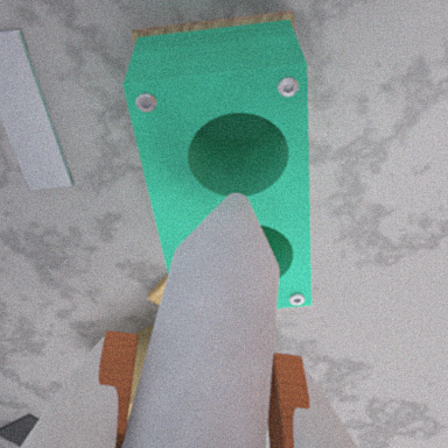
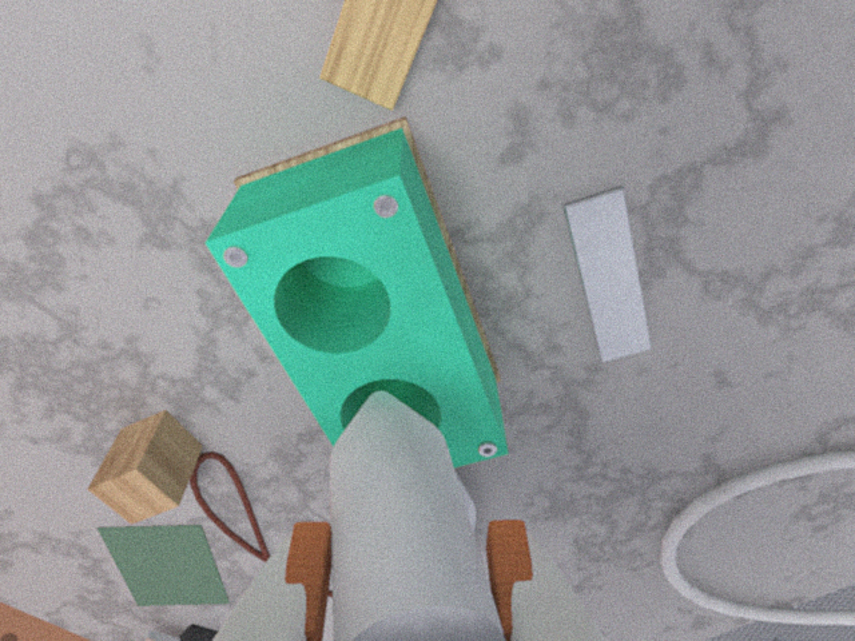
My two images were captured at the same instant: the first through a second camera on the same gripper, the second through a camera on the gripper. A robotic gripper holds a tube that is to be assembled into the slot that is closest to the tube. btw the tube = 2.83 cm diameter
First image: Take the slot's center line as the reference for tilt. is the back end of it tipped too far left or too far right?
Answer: left
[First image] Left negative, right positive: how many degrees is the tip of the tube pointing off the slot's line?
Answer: 10°
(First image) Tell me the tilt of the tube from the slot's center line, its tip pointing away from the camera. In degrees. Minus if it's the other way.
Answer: -5
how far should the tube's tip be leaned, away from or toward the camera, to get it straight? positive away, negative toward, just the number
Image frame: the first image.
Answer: +5°
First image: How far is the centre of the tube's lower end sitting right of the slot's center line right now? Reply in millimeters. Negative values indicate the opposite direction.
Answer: -1.4
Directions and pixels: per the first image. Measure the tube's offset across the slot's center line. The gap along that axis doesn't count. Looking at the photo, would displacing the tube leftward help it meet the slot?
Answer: No
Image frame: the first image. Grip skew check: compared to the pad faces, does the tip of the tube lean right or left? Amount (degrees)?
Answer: Right, 8 deg
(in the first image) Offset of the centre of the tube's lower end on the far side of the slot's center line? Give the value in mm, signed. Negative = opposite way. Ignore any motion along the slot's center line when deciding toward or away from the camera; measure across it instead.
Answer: +12.0
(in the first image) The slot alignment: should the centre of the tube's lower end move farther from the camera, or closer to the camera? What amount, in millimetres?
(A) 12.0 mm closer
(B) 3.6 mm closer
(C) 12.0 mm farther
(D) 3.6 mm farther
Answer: A
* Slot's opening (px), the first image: (238, 157)
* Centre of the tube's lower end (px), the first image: (237, 201)
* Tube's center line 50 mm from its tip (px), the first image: (210, 353)
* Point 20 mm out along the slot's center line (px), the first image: (242, 198)
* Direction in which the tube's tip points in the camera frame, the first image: [0.15, -0.65, 0.75]
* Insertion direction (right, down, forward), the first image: [-0.02, -0.57, 0.82]
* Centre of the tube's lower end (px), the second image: (380, 402)
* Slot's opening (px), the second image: (390, 417)
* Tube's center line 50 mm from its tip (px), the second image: (402, 539)
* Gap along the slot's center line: 6.0 mm
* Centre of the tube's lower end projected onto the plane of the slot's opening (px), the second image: (381, 387)
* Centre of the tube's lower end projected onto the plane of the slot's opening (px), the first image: (236, 189)
